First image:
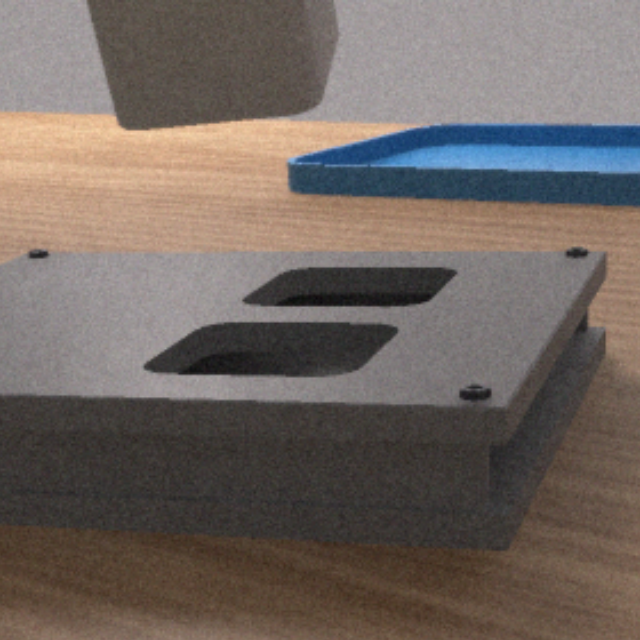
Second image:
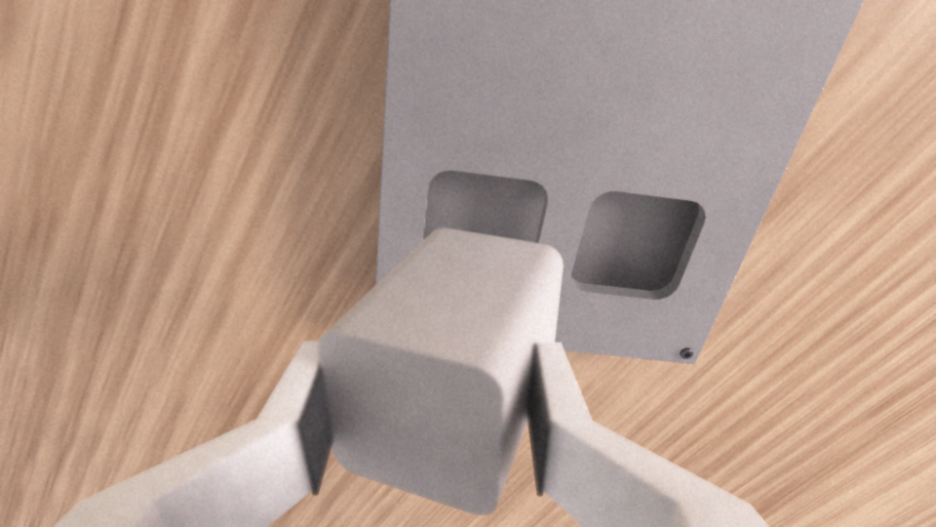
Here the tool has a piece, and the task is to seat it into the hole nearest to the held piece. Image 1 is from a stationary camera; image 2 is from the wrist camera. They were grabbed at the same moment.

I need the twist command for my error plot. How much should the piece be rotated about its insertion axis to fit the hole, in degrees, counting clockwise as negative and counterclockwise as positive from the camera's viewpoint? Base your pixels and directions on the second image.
-7°

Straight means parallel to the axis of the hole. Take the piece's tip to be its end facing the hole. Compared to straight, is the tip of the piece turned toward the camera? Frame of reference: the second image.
No

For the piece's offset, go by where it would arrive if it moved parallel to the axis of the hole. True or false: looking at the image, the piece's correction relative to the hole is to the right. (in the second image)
False

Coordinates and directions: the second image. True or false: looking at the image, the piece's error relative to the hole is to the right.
True

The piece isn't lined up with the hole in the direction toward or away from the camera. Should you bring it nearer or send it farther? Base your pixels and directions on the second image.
Farther

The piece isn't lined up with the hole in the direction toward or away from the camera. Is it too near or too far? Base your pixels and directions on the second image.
Too near

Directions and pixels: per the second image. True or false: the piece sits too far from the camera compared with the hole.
False

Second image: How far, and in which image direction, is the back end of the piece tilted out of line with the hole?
20° to the left
